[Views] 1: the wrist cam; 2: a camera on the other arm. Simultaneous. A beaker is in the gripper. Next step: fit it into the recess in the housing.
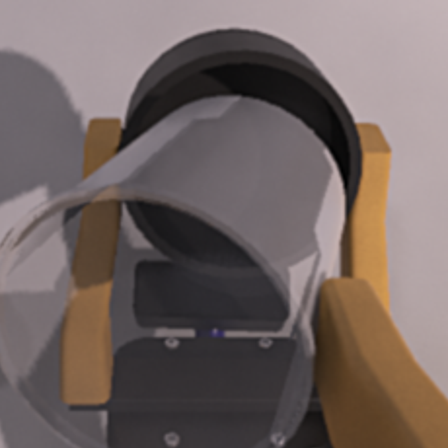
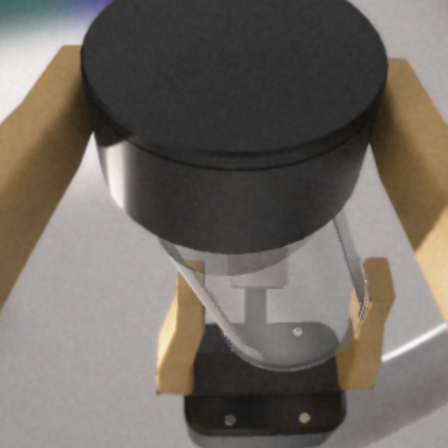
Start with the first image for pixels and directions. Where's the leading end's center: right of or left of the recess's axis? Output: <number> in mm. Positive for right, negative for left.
-2.8
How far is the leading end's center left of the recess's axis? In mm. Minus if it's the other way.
2.8
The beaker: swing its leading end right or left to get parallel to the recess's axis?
Left
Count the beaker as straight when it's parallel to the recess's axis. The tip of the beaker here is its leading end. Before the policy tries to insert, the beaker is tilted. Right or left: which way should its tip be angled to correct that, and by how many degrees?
Left, 18 degrees
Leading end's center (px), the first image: (236, 201)
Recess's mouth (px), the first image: (241, 170)
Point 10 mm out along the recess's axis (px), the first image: (245, 186)
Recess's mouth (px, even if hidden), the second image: (230, 141)
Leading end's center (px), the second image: (240, 193)
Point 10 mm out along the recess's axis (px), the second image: (229, 169)
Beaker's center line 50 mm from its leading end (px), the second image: (283, 282)
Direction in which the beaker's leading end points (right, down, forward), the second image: [-0.28, -0.71, -0.65]
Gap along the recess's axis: 19.3 mm
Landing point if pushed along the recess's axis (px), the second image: (243, 142)
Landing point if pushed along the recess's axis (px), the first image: (230, 170)
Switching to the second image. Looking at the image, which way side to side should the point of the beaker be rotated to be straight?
Right
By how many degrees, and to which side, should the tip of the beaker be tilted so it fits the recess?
19° to the right
